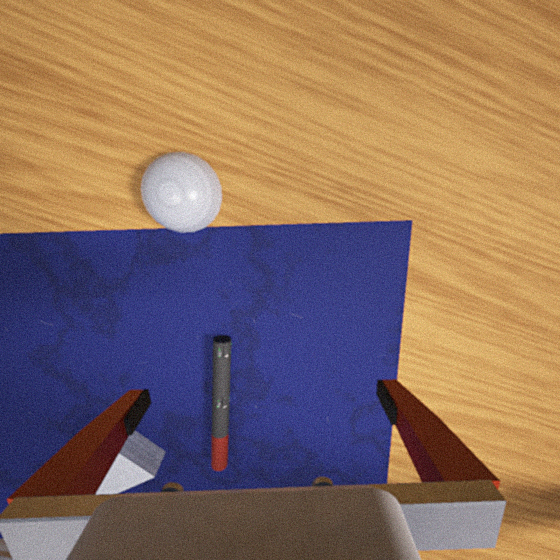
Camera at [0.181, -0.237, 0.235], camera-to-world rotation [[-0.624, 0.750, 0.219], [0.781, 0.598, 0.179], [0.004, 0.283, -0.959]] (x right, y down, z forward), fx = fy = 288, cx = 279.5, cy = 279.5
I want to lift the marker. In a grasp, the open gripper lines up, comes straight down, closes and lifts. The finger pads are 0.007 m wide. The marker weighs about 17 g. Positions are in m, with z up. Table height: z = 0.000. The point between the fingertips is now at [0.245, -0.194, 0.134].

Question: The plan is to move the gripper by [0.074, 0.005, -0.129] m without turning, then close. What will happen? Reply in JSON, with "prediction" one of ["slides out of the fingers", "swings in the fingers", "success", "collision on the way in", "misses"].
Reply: {"prediction": "success"}

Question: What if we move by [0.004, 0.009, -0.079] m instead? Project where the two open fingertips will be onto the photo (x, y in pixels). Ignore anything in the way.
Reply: [208, 329] and [344, 323]

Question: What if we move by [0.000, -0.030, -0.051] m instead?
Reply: [144, 307] and [308, 300]

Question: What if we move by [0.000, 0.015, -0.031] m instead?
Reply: [199, 371] and [377, 364]

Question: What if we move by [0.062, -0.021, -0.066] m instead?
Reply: [115, 374] and [255, 368]

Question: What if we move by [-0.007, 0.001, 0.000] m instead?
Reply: [162, 386] and [390, 377]

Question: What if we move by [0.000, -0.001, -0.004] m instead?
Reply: [153, 387] and [371, 379]

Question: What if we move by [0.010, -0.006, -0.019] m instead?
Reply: [146, 376] and [340, 368]

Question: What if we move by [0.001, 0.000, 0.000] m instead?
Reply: [149, 397] and [374, 388]
